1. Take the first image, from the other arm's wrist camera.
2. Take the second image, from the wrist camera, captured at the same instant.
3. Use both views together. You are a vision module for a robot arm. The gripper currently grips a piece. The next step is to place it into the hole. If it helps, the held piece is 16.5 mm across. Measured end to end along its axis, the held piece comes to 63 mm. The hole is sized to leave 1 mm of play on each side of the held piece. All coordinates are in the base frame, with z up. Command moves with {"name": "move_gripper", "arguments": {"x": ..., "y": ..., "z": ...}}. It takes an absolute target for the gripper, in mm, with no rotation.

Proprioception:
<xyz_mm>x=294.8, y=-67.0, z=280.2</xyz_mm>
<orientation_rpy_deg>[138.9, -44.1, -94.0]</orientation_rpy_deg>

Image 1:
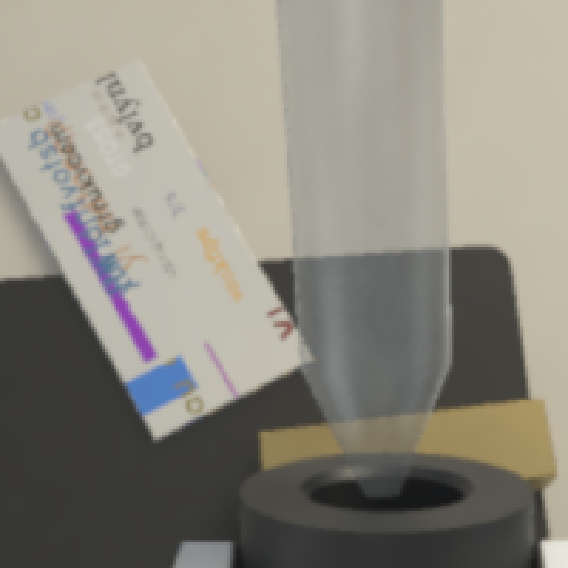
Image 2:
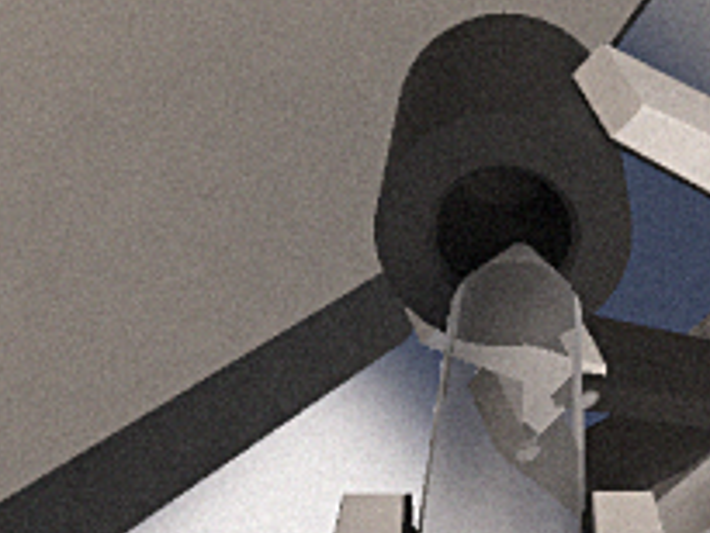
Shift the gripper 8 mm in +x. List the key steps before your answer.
Now at x=294.8, y=-67.0, z=280.2
Move by x=8.0, y=0.0, z=0.0
x: 294.8 + 8.0 = 302.8
y: -67.0 + 0.0 = -67.0
z: 280.2 + 0.0 = 280.2
Answer: {"name": "move_gripper", "arguments": {"x": 302.8, "y": -67.0, "z": 280.2}}
